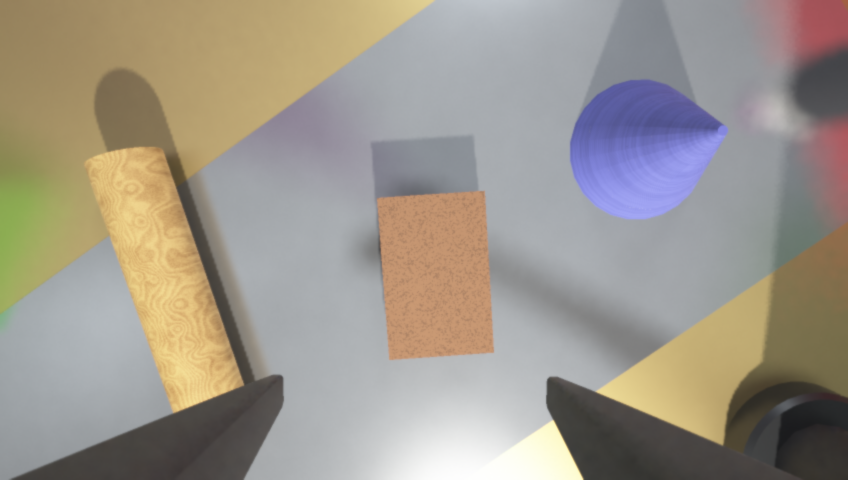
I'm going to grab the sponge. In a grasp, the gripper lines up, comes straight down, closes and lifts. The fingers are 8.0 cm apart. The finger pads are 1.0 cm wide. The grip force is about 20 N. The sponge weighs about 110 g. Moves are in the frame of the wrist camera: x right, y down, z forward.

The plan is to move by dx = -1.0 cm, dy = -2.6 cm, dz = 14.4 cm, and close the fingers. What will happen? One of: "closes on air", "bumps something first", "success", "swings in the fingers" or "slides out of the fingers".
bumps something first

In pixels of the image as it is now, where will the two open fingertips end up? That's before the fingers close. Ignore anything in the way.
(338, 271) and (469, 272)

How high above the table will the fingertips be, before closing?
0.0 cm

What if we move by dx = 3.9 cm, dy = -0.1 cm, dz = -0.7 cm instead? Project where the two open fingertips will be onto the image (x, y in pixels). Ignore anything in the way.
(412, 395) and (688, 397)

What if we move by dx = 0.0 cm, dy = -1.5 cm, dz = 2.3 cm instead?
(302, 325) and (528, 327)
